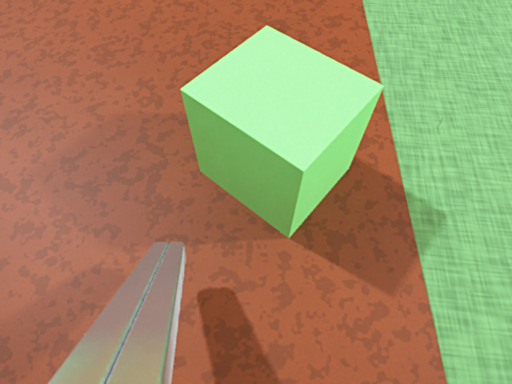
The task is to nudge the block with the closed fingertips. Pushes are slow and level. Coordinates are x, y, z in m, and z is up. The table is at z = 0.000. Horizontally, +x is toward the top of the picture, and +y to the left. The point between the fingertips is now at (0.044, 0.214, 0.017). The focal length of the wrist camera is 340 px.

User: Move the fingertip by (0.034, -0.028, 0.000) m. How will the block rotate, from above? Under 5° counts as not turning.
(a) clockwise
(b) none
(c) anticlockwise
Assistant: b
